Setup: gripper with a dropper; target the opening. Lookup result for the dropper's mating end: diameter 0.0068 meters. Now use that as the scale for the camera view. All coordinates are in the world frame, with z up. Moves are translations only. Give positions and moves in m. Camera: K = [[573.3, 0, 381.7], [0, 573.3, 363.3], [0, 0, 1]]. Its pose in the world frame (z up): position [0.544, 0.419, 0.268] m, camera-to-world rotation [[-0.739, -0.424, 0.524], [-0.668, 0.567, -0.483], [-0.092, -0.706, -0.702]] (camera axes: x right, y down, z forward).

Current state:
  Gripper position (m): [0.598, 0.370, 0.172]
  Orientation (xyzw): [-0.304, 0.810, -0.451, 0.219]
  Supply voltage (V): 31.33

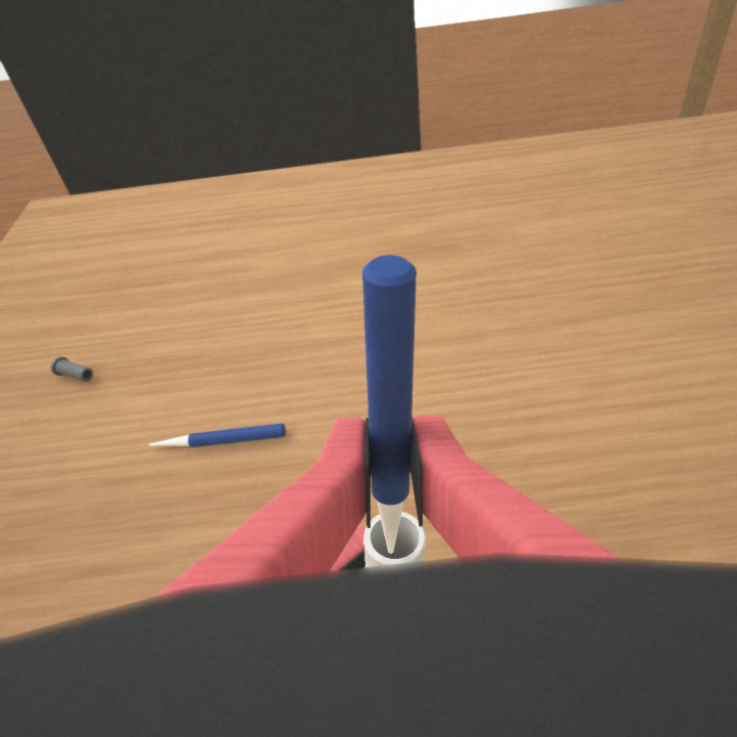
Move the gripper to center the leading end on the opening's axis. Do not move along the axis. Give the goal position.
[0.600, 0.366, 0.172]
